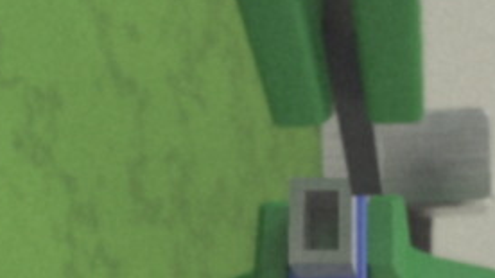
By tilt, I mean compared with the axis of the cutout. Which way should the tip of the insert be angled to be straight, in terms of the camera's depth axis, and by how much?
Away from the camera, 20°

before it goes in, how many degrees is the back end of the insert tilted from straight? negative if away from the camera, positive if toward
-20°

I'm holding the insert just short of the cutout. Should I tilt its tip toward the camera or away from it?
Away from the camera.

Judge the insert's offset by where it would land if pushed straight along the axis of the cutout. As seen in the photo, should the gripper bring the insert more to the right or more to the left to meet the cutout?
It should bring it more to the left.

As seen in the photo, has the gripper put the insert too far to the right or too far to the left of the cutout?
It has put it too far to the right.

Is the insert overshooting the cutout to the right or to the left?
right

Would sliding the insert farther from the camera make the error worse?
Yes

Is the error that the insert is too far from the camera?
Yes

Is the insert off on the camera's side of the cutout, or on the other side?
the other side
